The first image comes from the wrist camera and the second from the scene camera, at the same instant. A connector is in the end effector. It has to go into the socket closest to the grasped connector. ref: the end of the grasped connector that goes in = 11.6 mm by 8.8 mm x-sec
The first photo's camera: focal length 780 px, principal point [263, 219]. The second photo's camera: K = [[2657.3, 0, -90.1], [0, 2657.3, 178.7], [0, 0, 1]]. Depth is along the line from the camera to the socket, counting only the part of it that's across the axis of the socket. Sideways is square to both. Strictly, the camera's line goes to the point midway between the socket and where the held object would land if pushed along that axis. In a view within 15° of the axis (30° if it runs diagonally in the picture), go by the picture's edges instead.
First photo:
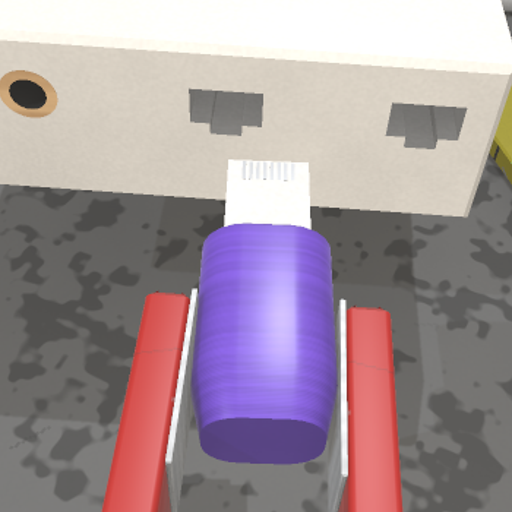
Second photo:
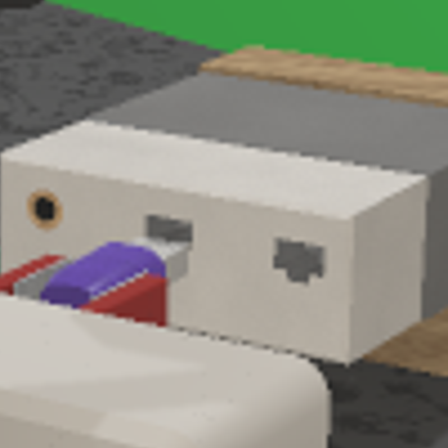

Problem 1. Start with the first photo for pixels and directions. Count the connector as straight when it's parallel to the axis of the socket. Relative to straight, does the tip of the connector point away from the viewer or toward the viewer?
toward
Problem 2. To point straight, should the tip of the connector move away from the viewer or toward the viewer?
away
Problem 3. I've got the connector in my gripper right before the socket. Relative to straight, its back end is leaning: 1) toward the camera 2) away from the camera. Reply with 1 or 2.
2
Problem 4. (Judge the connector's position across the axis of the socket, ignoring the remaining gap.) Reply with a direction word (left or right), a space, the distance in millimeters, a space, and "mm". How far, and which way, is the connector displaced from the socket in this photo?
right 7.6 mm
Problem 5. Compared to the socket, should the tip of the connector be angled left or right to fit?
Right.
